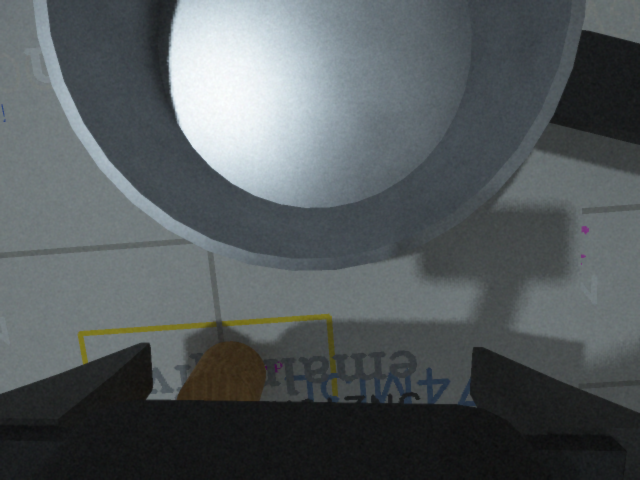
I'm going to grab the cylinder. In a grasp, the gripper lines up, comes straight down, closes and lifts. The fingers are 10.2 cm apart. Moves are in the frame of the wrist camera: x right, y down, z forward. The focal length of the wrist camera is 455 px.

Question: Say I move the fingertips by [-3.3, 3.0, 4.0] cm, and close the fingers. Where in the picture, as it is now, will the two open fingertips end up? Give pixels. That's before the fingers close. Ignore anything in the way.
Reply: [106, 412] and [356, 416]

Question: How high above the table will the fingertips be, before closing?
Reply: 1.3 cm

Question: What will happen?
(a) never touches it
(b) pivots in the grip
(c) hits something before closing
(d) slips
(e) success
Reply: e

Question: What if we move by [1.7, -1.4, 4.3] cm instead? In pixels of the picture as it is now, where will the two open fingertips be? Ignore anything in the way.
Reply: [231, 303] and [477, 305]
